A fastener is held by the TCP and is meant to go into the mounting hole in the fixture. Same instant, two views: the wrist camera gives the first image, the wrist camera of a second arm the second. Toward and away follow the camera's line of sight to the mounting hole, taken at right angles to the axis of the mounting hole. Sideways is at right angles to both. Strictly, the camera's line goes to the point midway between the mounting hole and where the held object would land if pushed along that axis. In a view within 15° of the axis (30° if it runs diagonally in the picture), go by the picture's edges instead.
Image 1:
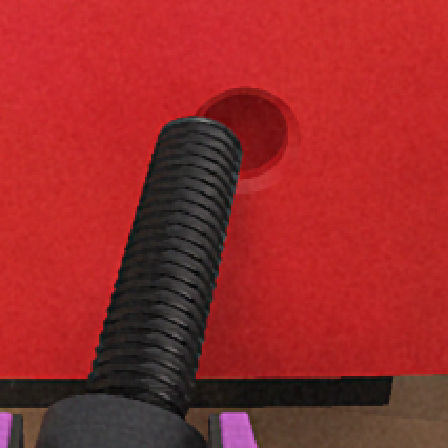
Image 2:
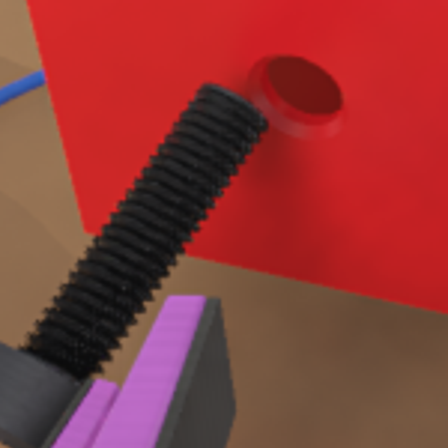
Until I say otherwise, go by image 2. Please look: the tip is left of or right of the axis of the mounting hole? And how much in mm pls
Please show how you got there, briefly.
Tip at (236, 105), mounting hole at (297, 97)
Gap along the axis ≈ 8.5 mm
Pushed straight in, it lands at (254, 78)
Its miss has a component of 46.3 px left
Scale that way ≈ 5.13 px/mm
Offset = 46.3 / 5.13 = 9.0 mm
Answer: 9.0 mm left
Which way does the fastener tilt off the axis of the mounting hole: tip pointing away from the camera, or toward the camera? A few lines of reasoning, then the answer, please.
If it were straight, the fastener would be seen about 48° from end-on
It's seen about 74° from end-on
Its back end leans 74 - 48 = 26° away from the camera, so its tip points toward the camera
Answer: toward
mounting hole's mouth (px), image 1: (243, 141)
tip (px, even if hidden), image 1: (200, 145)
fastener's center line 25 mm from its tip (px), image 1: (173, 254)
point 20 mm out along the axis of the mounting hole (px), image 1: (256, 188)
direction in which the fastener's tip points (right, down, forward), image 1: [0.22, -0.77, 0.59]
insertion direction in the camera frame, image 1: [0.00, -0.50, 0.87]
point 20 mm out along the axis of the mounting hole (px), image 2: (255, 162)
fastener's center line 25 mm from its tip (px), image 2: (162, 212)
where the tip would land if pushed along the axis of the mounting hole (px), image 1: (196, 127)
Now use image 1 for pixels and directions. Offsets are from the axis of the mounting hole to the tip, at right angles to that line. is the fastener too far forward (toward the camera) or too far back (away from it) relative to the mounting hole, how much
too far forward, 4.8 mm
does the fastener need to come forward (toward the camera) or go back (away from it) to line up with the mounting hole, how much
back, 4.8 mm
